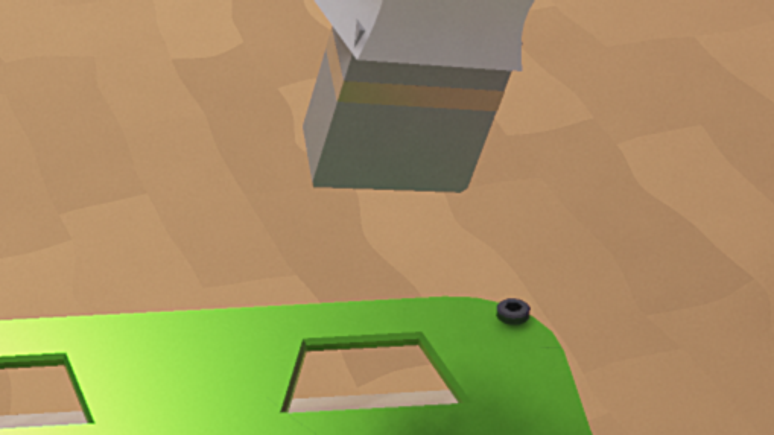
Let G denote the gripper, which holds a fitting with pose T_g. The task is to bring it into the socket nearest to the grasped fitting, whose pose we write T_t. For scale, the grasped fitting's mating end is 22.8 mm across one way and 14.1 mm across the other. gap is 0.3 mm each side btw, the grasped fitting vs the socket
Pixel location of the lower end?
(369, 162)
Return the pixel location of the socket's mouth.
(368, 370)
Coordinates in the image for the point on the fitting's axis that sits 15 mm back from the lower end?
(403, 62)
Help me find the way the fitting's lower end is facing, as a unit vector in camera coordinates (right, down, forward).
[-0.24, 0.77, 0.59]
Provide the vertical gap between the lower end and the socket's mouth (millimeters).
24.7
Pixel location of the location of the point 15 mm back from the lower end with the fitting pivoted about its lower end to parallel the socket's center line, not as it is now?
(371, 61)
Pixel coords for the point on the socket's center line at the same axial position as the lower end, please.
(371, 217)
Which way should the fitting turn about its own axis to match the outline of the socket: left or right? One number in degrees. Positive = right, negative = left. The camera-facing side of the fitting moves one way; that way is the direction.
-15
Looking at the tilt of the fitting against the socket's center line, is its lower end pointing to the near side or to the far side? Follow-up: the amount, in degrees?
2 degrees to the near side
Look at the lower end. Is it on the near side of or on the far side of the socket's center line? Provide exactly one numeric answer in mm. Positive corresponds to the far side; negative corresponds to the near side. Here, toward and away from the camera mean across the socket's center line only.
13.3
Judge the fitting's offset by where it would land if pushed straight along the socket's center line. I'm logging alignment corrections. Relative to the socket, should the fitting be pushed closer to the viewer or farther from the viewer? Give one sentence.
It should be pushed closer to the viewer.
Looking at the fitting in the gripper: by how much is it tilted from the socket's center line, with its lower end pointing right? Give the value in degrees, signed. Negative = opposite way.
-16
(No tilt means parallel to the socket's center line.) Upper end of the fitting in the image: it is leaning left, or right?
right
